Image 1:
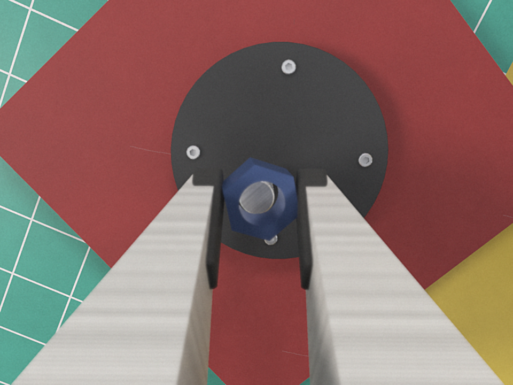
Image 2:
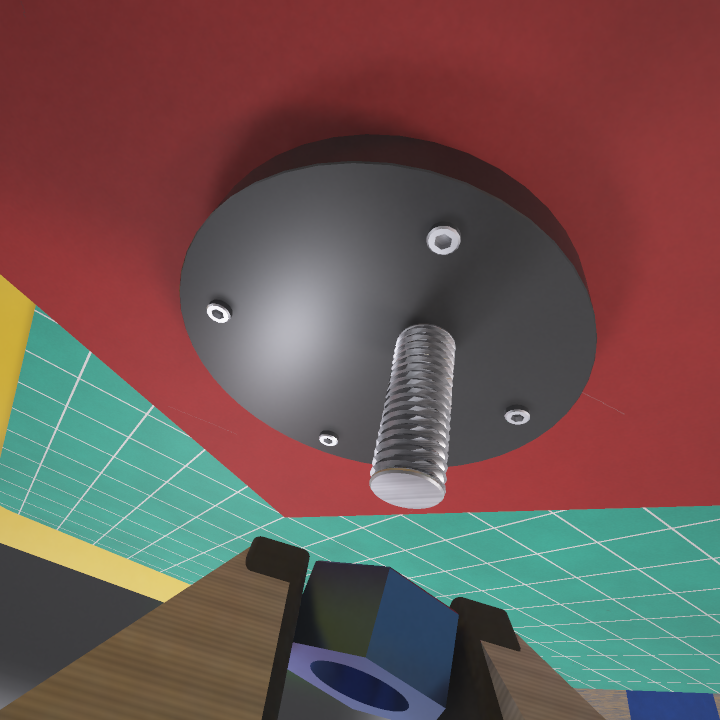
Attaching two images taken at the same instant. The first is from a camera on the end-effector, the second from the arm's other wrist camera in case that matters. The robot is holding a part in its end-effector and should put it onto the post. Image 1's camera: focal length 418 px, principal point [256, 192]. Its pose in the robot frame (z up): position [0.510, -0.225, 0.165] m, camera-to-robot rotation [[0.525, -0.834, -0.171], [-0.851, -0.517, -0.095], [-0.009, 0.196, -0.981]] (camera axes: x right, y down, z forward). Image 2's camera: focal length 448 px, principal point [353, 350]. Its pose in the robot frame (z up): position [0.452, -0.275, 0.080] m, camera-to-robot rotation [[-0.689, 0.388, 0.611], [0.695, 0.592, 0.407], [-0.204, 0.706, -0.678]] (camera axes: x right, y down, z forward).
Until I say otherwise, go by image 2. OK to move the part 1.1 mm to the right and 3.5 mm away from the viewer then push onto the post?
No. That move goes the wrong way. Swing the part's rear end 7 degrees to the right and 7 degrees away from the viewer, pivoting on its leading end. Shift the part 1.1 mm to the right and 3.5 mm toward the viewer. Then guide it straight on.
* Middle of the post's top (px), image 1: [256, 197]
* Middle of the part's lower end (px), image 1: [257, 193]
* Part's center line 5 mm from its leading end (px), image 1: [260, 199]
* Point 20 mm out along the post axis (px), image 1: [255, 215]
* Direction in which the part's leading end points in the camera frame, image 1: [-0.13, -0.28, 0.95]
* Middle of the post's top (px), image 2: [405, 491]
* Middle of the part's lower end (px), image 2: [381, 601]
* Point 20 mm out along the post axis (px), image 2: [380, 681]
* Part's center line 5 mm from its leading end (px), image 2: [368, 648]
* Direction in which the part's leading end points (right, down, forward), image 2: [0.32, -0.60, 0.74]
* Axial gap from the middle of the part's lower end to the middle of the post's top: 12.1 mm
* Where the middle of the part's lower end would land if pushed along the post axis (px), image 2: [395, 502]
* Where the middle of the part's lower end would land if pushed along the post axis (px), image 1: [257, 184]
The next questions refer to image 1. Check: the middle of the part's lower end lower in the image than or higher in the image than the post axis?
Higher
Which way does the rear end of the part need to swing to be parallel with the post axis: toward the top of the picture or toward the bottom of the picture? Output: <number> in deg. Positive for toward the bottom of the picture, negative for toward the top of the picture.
-5
